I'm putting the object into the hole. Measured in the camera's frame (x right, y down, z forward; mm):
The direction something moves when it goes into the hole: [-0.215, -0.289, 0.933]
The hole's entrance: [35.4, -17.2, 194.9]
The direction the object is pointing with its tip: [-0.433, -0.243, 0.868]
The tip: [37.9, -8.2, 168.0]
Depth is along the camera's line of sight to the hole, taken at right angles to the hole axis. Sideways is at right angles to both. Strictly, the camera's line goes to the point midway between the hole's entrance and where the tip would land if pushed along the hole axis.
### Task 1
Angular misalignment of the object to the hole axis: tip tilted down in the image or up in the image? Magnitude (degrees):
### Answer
down, 7.7°
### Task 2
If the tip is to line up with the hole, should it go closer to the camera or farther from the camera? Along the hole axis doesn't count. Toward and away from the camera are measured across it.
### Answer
farther
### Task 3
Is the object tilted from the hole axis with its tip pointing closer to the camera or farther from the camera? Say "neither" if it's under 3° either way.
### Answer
closer
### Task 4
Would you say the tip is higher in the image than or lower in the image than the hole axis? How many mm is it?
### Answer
lower, 2.3 mm
